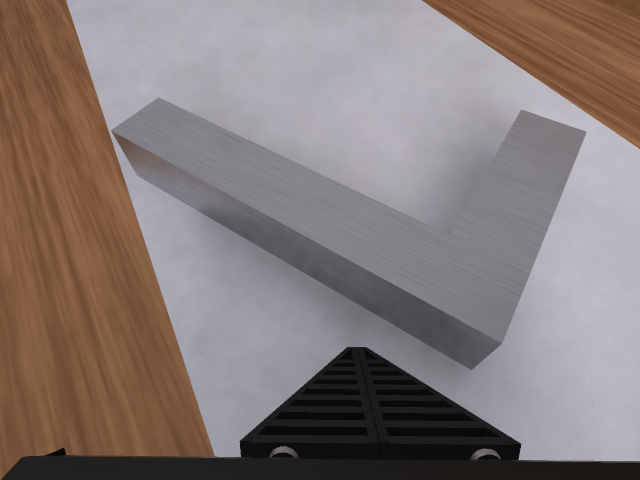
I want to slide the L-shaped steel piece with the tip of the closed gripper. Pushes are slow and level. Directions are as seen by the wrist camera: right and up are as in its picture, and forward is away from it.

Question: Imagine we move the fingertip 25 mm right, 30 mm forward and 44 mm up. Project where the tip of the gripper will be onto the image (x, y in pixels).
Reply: (412, 225)

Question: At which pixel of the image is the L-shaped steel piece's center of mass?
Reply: (363, 210)

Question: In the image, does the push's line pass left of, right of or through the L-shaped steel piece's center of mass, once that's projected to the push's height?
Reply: Right of it

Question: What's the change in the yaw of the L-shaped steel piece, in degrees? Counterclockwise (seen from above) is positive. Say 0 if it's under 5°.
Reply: 21

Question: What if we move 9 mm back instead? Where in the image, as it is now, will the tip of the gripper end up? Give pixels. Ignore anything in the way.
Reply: (359, 369)

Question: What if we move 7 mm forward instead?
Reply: (354, 353)
